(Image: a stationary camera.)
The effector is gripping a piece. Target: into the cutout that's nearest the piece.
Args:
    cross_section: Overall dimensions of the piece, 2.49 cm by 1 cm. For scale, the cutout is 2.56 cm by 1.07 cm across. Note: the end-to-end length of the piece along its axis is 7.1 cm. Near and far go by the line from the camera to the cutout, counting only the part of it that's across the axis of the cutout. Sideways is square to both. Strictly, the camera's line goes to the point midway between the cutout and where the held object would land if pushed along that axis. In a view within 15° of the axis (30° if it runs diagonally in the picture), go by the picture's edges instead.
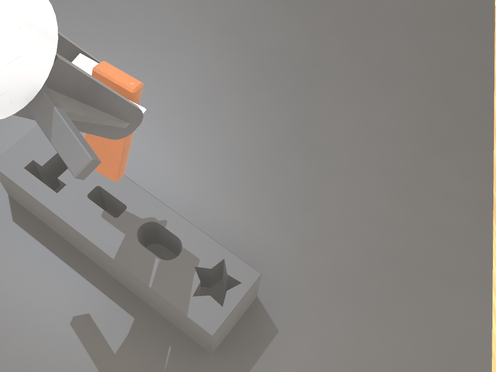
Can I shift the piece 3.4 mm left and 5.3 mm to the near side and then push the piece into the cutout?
No. Swing the piece's tail end 16.3 deg left and 5.9 deg to the near side, pivoting on its bottom. Roll it 8.6 deg clockwise, as seen from its tail end. Then make that move, and push it straight in.
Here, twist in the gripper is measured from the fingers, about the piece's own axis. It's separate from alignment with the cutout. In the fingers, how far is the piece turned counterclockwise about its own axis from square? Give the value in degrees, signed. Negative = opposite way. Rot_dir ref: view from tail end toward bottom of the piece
24.7
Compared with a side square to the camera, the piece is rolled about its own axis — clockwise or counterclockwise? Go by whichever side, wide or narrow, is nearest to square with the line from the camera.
clockwise
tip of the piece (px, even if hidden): x=103, y=168
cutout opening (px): x=106, y=201
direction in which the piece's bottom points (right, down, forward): [-0.29, 0.64, 0.72]
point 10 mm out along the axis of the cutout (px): x=104, y=193
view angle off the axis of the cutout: 29.7 deg
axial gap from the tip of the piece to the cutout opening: 29.3 mm
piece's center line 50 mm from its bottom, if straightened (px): x=88, y=116
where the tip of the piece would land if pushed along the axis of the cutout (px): x=110, y=193
